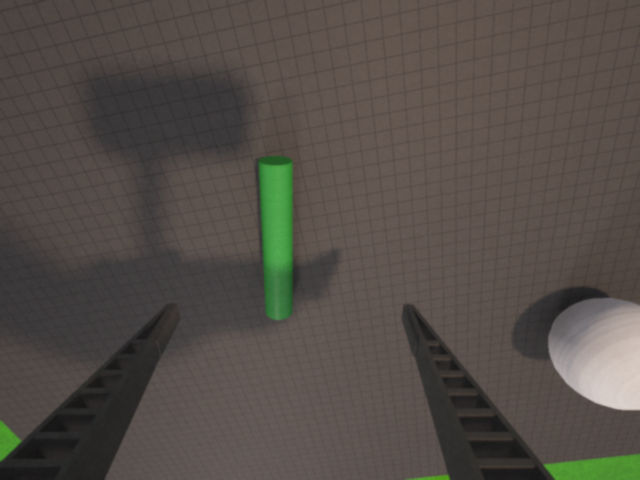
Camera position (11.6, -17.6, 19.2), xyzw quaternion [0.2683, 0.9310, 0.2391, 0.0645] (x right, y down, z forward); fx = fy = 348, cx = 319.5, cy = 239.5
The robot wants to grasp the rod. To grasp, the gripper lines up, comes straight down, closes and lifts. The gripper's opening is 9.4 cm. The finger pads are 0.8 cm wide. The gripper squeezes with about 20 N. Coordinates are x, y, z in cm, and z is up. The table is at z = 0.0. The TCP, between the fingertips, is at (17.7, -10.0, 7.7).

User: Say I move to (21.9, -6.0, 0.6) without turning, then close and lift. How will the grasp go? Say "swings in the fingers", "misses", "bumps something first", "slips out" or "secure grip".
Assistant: secure grip

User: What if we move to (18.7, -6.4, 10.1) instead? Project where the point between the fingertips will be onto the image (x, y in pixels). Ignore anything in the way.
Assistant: (316, 417)

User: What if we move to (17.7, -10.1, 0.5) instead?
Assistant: (297, 231)

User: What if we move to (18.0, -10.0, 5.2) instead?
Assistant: (288, 280)

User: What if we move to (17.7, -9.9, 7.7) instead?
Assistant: (292, 312)

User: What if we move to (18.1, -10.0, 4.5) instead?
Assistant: (287, 272)

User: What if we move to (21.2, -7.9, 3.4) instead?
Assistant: (265, 311)

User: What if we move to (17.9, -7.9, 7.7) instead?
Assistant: (312, 343)

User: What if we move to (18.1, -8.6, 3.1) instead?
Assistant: (304, 277)
